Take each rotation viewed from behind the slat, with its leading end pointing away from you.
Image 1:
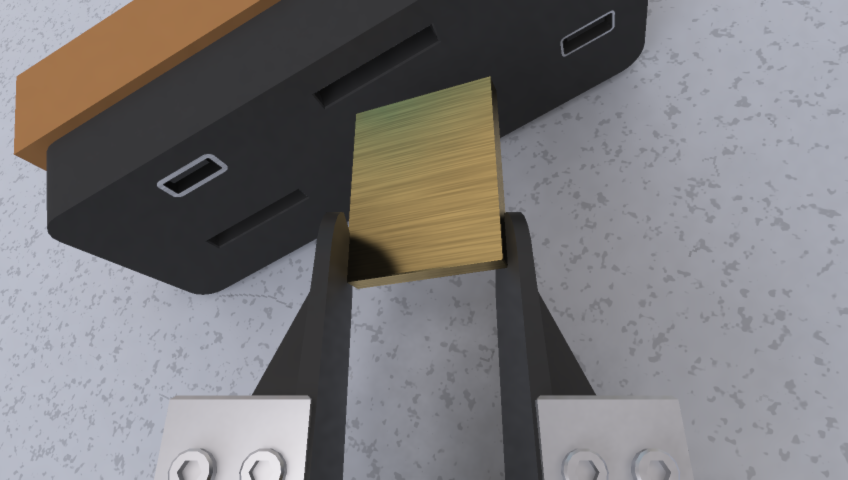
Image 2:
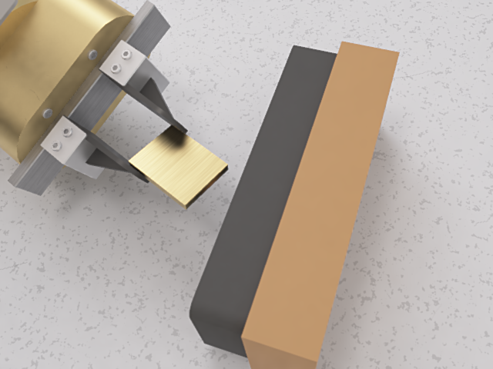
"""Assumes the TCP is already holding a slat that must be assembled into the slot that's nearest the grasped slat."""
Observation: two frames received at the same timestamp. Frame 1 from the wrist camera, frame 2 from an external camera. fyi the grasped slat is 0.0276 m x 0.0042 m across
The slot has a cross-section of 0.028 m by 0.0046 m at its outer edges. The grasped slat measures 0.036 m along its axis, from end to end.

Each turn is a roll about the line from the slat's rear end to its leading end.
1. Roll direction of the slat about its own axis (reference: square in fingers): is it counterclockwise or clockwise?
counterclockwise

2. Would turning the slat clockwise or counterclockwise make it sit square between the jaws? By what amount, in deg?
23° clockwise
